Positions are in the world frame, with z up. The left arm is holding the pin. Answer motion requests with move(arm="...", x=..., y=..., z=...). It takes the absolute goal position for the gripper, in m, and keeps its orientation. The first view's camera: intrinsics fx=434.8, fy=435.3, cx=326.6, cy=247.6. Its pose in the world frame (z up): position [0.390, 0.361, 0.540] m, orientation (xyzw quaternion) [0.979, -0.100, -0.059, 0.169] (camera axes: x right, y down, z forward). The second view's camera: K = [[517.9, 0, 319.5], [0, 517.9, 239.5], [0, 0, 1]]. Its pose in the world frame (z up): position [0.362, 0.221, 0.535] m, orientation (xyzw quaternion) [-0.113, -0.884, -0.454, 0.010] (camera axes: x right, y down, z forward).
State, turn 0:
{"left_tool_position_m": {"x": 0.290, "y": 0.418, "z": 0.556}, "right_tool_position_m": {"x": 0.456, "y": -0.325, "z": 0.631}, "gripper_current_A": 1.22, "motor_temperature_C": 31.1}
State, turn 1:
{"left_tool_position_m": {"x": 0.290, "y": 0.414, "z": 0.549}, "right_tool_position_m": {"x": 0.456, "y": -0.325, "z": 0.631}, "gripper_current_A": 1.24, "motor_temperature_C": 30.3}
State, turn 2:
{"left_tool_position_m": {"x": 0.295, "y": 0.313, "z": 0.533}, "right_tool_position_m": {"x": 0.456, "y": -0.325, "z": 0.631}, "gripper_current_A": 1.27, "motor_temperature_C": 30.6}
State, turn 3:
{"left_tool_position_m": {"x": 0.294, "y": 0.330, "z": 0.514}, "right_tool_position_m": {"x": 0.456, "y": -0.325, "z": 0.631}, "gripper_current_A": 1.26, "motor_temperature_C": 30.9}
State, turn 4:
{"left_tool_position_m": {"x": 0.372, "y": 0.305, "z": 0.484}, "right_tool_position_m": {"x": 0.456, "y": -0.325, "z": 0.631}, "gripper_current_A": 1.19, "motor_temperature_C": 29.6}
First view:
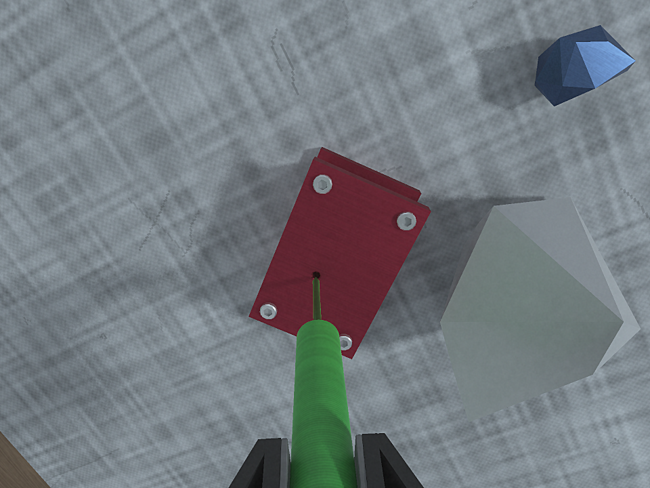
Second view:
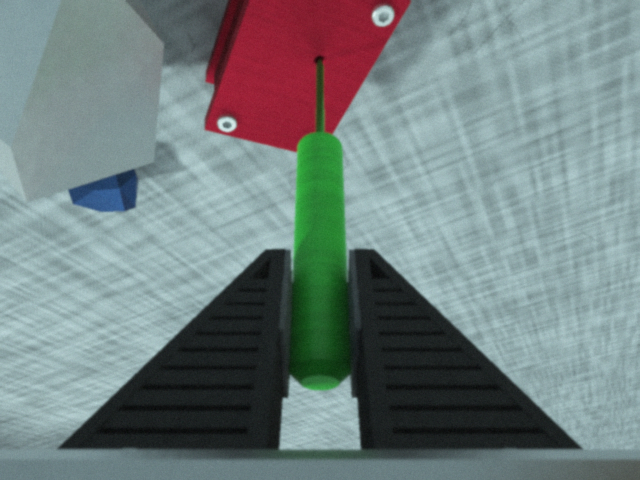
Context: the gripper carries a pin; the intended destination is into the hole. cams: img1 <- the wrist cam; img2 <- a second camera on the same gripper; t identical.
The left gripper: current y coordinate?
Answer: 0.305

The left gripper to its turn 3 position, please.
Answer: move(arm="left", x=0.294, y=0.330, z=0.514)

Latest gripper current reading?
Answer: 1.19 A
